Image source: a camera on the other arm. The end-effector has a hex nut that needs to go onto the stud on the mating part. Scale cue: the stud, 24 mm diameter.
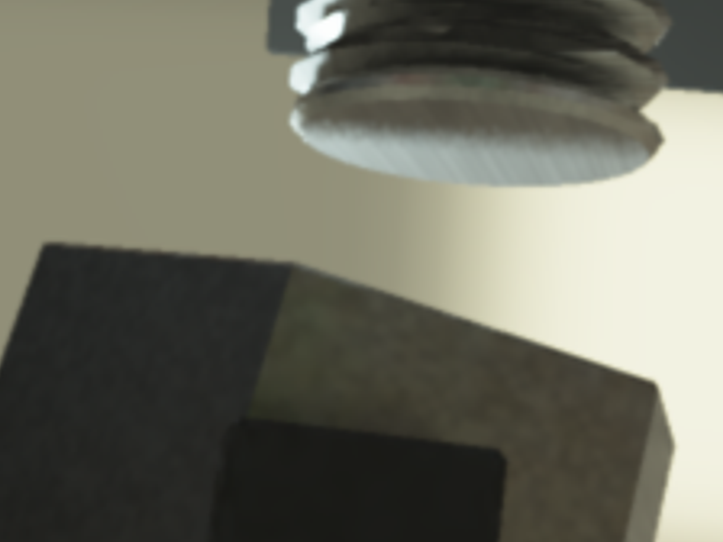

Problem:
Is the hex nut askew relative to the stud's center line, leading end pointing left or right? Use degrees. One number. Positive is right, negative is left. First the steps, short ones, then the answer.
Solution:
Leading end at (378, 346)
10 mm back along its center line: (334, 501)
If it were straight, that would be at (362, 506)
The difference has a component of 28.5 px left
At about 16.0 px/mm, that's 28.5 / 16.0 = 1.8 mm
Its tail end leans asin(1.8 / 10) = 10° that way, so its leading end points right
Answer: 10
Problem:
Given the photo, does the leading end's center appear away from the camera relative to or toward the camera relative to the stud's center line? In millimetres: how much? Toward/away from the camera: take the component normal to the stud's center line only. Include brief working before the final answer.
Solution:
Leading end at (378, 346), stud at (474, 147)
Gap along the axis ≈ 11.6 mm
Pushed straight on, it lands at (396, 170)
Its miss has a component of 30.2 px away from the camera
Scale that way ≈ 3.57 px/mm
Offset = 30.2 / 3.57 = 8.5 mm
Answer: Away, 8.5 mm
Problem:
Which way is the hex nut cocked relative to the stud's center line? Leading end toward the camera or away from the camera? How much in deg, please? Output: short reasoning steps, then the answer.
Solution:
If it were straight, the hex nut would be seen about 83° from end-on
It's seen about 82° from end-on
Its tail end leans 83 - 82 = 1° toward the camera, so its leading end points away from the camera
Answer: Away, 1°
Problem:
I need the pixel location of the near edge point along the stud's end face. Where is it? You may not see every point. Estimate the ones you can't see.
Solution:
(483, 101)
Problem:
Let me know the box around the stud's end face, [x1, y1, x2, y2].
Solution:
[301, 99, 648, 187]
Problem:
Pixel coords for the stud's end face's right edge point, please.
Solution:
(647, 162)
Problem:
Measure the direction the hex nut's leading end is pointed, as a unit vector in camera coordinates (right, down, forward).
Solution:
[0.24, -0.90, 0.35]
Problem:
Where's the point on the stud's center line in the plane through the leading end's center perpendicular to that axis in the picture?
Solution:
(458, 335)
